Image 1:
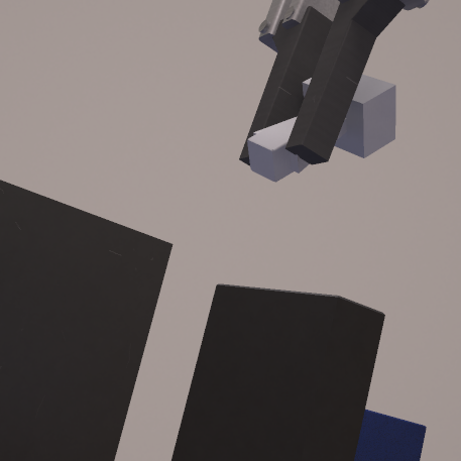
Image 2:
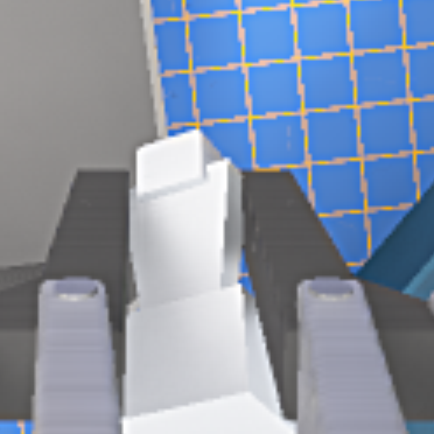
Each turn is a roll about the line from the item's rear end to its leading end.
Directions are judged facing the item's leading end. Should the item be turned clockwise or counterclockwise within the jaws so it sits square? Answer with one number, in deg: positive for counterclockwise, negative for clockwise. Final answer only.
29
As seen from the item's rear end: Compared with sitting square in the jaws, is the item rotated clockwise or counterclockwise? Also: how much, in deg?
Counterclockwise, 29°
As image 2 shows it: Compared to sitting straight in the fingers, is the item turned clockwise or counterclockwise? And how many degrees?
Counterclockwise, 29°
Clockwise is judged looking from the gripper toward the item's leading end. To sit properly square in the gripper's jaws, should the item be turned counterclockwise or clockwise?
Clockwise
